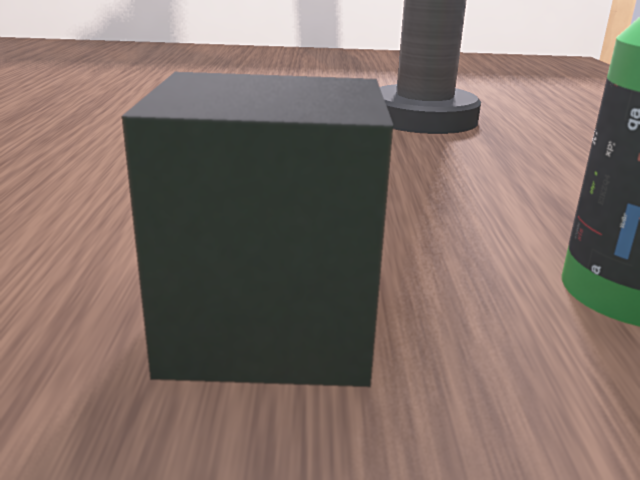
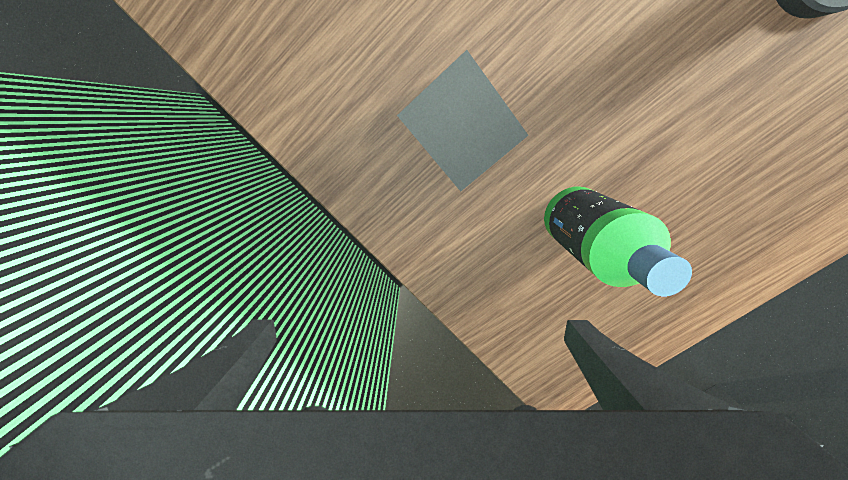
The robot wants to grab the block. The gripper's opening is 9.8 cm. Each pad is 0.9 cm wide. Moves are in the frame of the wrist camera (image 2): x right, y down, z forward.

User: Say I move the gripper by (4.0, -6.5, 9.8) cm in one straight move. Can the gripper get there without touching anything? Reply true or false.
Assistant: true

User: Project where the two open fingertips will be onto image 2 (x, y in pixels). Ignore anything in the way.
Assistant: (408, 184) and (562, 185)

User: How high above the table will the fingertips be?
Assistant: 12.3 cm
